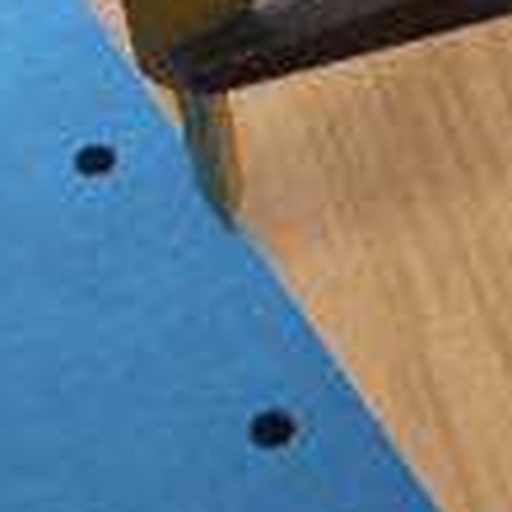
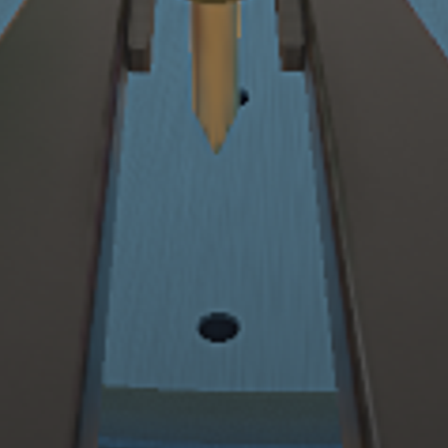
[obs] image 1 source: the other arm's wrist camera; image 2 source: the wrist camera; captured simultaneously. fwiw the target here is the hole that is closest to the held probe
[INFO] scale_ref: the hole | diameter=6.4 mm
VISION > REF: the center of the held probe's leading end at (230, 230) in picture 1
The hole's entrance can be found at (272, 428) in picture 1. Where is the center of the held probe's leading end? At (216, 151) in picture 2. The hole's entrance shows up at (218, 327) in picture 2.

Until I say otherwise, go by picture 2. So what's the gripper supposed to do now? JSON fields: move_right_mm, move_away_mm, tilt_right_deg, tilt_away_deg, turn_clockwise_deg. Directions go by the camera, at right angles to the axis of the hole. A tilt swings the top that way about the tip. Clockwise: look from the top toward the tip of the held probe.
{"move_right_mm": 0.0, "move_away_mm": 0.0, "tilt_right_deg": 0, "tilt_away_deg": 0, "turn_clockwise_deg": 0}
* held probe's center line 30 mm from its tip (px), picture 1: (193, 60)
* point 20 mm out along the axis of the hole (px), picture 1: (254, 343)
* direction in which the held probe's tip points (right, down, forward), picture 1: [0.02, 0.55, 0.83]
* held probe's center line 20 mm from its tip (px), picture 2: (215, 45)
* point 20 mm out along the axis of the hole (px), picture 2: (217, 254)
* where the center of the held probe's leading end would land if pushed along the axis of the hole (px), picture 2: (218, 327)
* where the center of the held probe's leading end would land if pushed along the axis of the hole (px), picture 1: (272, 428)
